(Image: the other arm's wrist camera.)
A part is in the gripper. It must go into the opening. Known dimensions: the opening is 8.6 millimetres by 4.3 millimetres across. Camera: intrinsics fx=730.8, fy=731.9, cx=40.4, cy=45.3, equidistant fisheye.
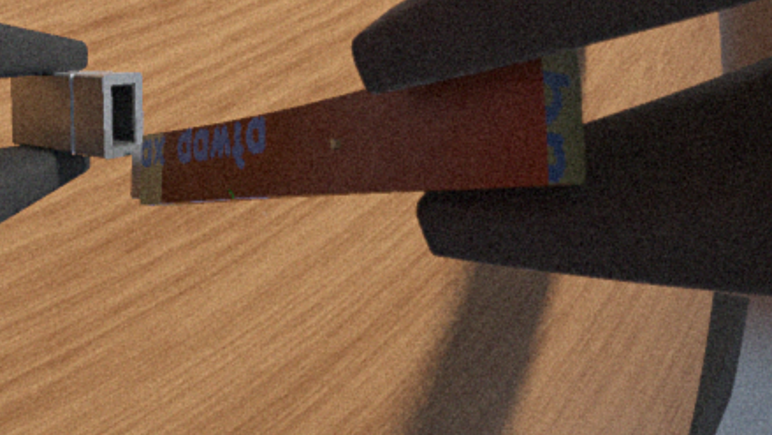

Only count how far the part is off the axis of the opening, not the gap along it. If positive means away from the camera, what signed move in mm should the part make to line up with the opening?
-3.5 mm
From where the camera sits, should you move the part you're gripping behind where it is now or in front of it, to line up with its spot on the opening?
In front
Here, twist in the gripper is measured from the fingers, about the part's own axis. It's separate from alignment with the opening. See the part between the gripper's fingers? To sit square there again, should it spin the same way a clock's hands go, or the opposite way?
It should spin the opposite way to a clock's hands, by 31.2°.
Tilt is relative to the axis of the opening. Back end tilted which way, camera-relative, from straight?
Toward the camera.
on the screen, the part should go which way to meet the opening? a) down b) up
b
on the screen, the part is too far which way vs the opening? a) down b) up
a
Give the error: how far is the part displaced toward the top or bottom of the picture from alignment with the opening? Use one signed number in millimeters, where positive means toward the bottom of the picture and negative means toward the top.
+8.1 mm
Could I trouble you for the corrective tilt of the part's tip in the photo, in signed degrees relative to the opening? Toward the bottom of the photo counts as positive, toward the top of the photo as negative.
-7.6°
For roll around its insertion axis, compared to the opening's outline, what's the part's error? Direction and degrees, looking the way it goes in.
Clockwise 10.6°
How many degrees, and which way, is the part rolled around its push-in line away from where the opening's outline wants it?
10.6° clockwise.
